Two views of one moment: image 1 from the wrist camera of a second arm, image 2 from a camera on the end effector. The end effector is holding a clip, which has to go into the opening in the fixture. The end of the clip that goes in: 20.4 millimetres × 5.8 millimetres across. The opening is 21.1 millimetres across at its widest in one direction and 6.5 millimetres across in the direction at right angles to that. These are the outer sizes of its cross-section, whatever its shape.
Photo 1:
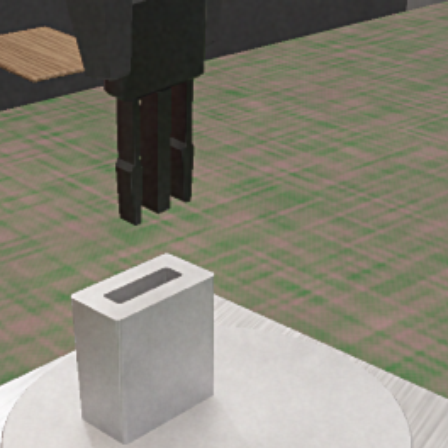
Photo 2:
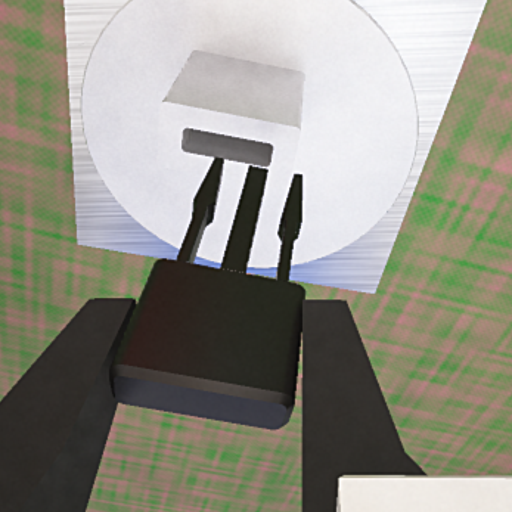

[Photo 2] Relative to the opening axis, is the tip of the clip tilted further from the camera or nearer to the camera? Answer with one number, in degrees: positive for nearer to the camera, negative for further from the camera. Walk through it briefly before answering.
Tip at [257, 176]
50 mm back along its center line: [201, 397]
If it were straight, that would be at [218, 382]
The difference has a component of 19.6 px further from the camera
At about 4.77 px/mm, that's 19.6 / 4.77 = 4.1 mm
Its tail end leans asin(4.1 / 50) = 5° that way, so its tip points nearer to the camera
So: 5
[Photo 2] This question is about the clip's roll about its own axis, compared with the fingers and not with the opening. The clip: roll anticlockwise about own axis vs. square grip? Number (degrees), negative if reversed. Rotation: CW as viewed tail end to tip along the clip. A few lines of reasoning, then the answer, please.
Across its tip, its midline runs from [213, 167] to [301, 185]
Square in the fingers, that would run from [213, 174] to [301, 179]
So it's rolled about 10° clockwise
So: -10
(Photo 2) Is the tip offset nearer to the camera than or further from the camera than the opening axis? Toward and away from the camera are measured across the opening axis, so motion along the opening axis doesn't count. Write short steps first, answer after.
Photo 2: tip at [257, 176], opening at [227, 147]
Photo 1: tip at [155, 208], opening at [143, 284]
Let g be the gap along the axis, d the offset away from photo 2's camera, and s the offset to the right in photo 2
s ≈ 7.8 mm
In photo 2 it looks 3.8 mm out along the axis: 0.5 g + 0.86 d - 0.05 s = 3.8
In photo 1 it looks 17.7 mm out along the axis: 0.89 g - 0.36 d + 0.28 s = 17.7
Solving: g = 15.7 mm, d = -4.3 mm
So: nearer
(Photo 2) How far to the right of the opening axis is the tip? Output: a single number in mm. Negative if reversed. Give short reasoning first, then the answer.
Tip at [257, 176], opening at [227, 147]
Gap along the axis ≈ 15.7 mm
Pushed straight in, it lands at [264, 140]
Its miss has a component of 34.1 px to the right
Scale that way ≈ 4.37 px/mm
Offset = 34.1 / 4.37 = 7.8 mm
So: 7.8
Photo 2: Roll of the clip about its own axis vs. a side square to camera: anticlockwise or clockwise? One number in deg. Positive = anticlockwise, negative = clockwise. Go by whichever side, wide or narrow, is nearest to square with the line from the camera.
4
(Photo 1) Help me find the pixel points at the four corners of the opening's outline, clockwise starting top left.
[100, 295], [166, 266], [184, 274], [119, 304]
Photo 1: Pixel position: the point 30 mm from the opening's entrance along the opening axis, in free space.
[138, 163]
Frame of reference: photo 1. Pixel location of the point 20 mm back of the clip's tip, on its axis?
[155, 128]
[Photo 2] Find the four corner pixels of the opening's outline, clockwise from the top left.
[182, 126], [274, 144], [269, 168], [180, 151]
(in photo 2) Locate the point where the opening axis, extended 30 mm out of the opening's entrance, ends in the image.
[203, 225]
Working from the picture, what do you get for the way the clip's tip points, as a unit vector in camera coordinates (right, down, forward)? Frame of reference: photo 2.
[0.08, -0.62, 0.78]
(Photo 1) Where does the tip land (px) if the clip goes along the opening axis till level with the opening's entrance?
[157, 269]
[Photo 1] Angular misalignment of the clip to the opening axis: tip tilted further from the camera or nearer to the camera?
further
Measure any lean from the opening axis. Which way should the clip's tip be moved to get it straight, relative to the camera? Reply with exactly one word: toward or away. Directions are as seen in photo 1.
toward
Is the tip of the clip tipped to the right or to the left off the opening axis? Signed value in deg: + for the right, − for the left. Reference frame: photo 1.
-1
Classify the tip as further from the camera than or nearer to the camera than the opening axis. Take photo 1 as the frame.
further
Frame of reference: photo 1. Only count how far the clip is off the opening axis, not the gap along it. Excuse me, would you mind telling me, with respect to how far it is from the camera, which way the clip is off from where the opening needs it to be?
Too far from the camera
